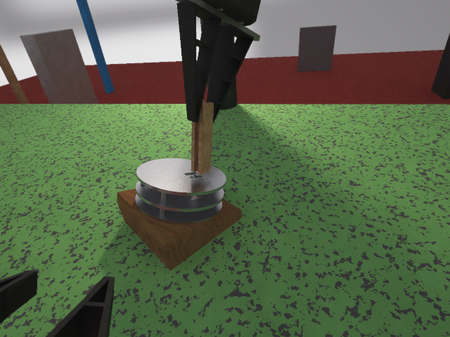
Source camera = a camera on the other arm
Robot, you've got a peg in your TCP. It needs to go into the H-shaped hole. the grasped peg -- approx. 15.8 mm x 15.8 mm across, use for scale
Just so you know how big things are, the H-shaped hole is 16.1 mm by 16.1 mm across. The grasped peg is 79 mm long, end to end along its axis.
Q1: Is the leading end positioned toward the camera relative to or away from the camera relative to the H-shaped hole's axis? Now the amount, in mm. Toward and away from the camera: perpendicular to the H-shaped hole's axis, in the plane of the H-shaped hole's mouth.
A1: Can't tell exactly from this view: probably between 16.0 mm toward and 2.0 mm toward. A closer look or another angle would help.
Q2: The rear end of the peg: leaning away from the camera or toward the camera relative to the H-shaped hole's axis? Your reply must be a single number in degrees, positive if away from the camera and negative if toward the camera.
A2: -4
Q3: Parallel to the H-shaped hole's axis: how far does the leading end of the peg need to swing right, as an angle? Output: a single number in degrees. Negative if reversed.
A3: -5
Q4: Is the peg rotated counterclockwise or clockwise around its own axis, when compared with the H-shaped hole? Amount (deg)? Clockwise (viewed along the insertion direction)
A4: Can't tell exactly from this view: probably between 9° clockwise and 25° counterclockwise. I'd look again from closer, or from another side.
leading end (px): (200, 171)
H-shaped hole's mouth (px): (193, 175)
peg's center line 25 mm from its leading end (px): (201, 151)
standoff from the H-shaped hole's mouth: 8.1 mm
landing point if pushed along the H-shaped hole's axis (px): (199, 177)
